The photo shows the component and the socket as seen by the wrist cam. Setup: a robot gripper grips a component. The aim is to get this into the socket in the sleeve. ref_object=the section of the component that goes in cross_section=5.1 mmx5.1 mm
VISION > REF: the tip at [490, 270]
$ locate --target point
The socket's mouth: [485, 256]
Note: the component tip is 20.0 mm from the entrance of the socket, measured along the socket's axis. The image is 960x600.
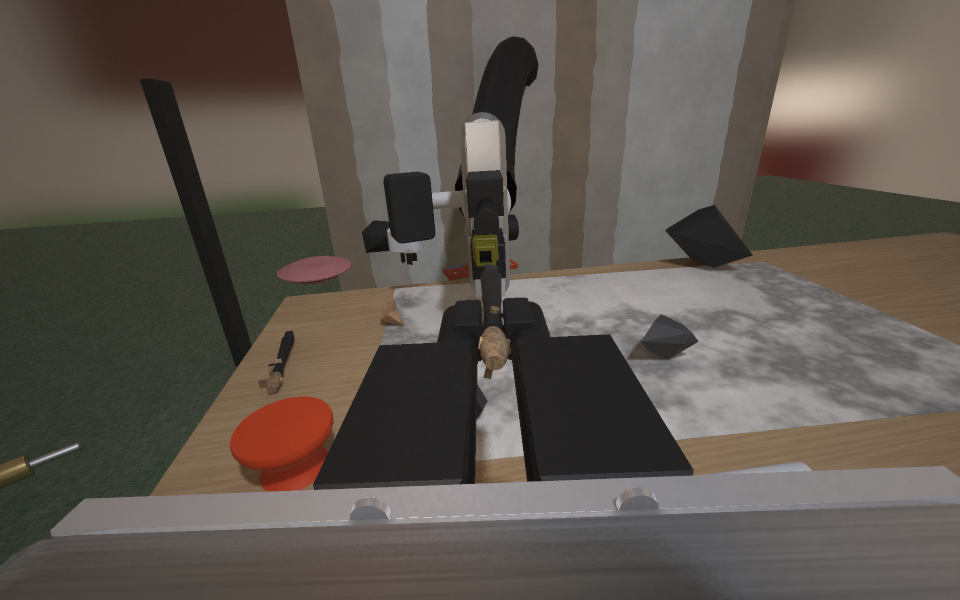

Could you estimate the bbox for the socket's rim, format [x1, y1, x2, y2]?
[479, 250, 491, 262]
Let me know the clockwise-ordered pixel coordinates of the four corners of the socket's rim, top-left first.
[479, 251], [491, 250], [491, 262], [479, 262]
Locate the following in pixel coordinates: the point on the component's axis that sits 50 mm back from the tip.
[492, 323]
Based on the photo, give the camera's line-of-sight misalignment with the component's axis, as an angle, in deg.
19.2°
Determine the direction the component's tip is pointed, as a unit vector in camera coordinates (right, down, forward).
[0.01, -0.40, 0.92]
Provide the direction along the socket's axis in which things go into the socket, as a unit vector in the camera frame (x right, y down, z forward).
[0.01, -0.39, 0.92]
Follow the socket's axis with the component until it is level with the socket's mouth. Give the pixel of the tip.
[489, 256]
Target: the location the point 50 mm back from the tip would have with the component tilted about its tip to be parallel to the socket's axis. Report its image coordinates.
[493, 321]
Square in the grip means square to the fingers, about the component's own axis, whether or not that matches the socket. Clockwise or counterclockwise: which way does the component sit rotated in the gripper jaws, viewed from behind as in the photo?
Clockwise
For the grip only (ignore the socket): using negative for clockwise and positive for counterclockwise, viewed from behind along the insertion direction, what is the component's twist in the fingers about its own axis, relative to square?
-14.6°
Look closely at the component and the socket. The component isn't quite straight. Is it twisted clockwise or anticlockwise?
clockwise
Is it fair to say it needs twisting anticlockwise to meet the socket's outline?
Yes
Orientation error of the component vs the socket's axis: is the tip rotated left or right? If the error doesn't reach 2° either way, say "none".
none
